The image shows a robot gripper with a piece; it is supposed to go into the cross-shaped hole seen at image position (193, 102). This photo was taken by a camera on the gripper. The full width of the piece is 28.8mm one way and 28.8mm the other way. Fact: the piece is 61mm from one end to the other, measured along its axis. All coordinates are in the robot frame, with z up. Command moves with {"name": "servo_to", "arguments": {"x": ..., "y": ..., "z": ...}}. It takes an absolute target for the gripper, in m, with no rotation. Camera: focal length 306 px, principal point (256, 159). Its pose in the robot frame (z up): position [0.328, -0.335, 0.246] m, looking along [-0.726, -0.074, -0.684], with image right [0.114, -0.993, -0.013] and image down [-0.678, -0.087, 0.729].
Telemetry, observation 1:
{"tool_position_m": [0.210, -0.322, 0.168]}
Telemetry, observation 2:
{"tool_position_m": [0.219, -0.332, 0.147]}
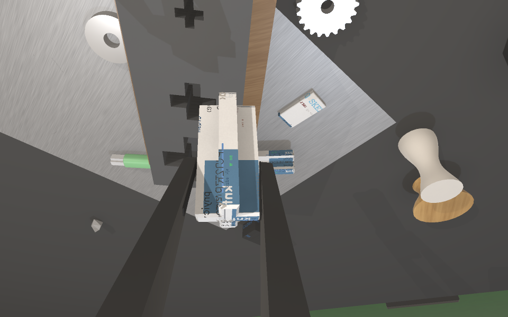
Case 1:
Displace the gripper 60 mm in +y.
{"name": "servo_to", "arguments": {"x": 0.219, "y": -0.272, "z": 0.147}}
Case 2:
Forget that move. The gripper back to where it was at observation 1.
{"name": "servo_to", "arguments": {"x": 0.210, "y": -0.322, "z": 0.168}}
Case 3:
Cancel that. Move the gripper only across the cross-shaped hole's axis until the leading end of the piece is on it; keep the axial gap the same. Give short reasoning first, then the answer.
Now at [0.219, -0.332, 0.147]
Move by [-0.025, 0.025, 0.000]
x: 0.219 - 0.025 = 0.194
y: -0.332 + 0.025 = -0.307
z: 0.147 + 0.000 = 0.147
Answer: {"name": "servo_to", "arguments": {"x": 0.194, "y": -0.307, "z": 0.147}}
